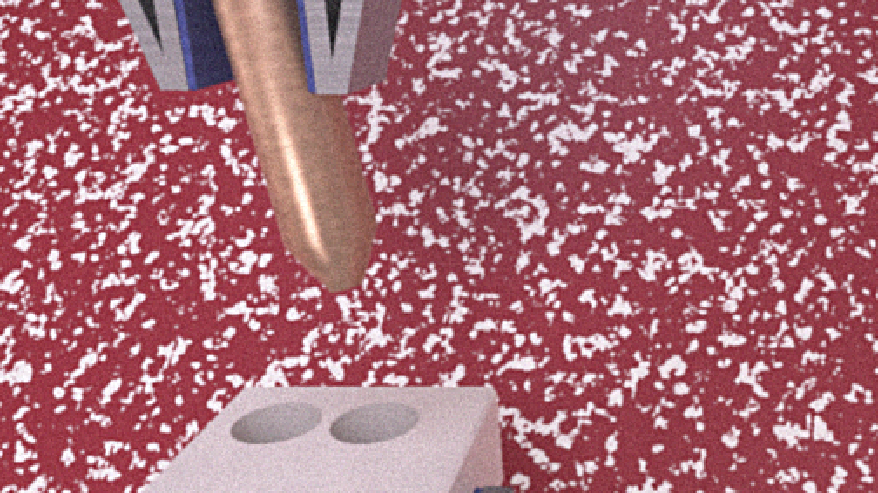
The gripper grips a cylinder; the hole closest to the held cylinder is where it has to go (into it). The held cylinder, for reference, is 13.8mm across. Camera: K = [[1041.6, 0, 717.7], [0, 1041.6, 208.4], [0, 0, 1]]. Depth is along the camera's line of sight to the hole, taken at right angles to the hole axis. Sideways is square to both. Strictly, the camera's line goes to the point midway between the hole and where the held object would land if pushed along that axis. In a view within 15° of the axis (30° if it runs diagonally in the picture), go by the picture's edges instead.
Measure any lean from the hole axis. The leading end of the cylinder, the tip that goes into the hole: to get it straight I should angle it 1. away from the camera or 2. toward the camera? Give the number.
1

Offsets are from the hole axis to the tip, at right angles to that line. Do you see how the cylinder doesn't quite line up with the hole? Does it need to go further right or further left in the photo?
It needs to go further right.

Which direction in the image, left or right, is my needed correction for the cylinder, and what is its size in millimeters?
Right, 1.8 mm

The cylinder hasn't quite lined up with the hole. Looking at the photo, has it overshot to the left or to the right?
It has overshot to the left.

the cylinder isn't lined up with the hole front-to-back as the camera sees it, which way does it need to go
back, away from the camera

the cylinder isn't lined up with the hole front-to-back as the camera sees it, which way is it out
forward, toward the camera

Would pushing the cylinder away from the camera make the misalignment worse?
No

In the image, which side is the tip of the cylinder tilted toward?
Right
